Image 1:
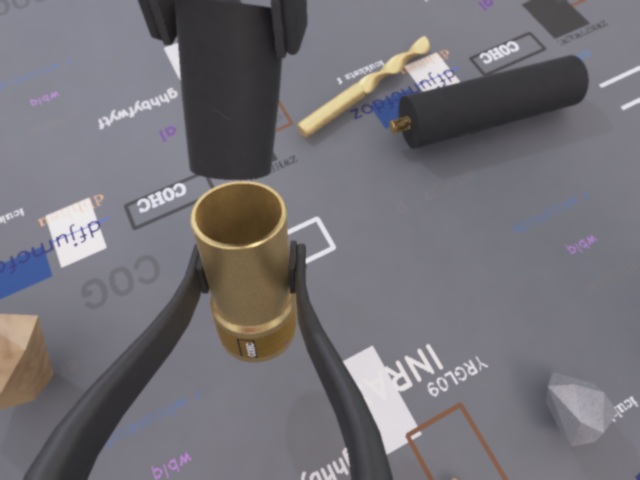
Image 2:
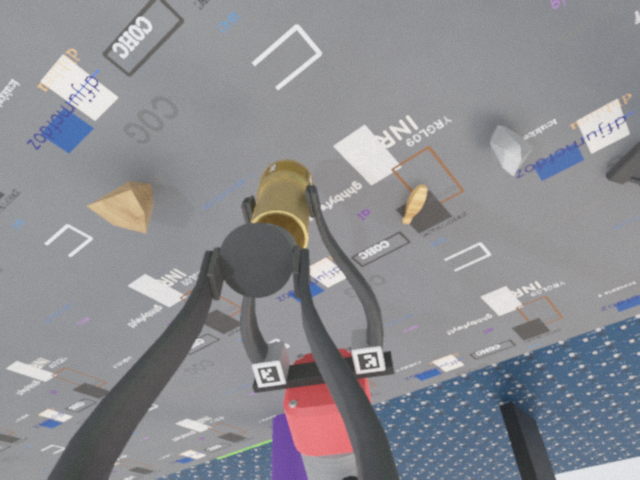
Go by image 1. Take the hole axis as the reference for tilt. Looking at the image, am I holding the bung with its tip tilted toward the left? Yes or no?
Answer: Yes
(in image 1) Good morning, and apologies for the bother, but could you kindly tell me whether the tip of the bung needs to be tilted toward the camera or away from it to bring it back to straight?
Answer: Away
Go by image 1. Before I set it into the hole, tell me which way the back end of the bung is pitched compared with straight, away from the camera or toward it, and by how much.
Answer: Away from the camera by 24°
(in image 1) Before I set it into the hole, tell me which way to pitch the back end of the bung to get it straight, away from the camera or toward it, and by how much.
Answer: Toward the camera by 24°
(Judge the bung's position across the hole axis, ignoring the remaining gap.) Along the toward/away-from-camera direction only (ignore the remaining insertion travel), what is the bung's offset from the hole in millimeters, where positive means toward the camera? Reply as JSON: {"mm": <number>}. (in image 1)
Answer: {"mm": -2.4}
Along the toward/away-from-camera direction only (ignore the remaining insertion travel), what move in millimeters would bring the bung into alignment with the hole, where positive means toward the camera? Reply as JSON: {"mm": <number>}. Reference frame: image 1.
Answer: {"mm": 2.4}
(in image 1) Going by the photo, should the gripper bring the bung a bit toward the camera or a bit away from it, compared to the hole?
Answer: A bit toward the camera, 2.4 mm.
